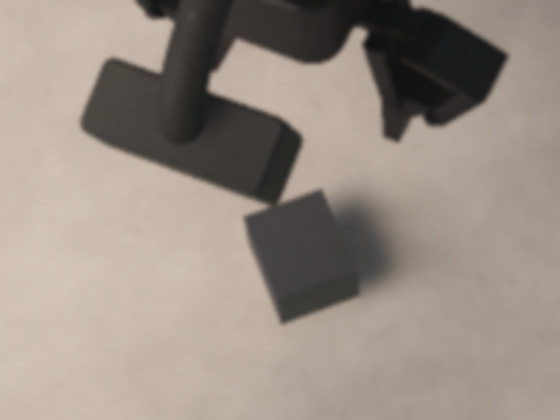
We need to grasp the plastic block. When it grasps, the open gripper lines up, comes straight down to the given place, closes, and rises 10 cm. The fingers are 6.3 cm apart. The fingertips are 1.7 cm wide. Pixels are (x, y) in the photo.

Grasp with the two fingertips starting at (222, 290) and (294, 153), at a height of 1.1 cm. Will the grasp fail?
Yes.
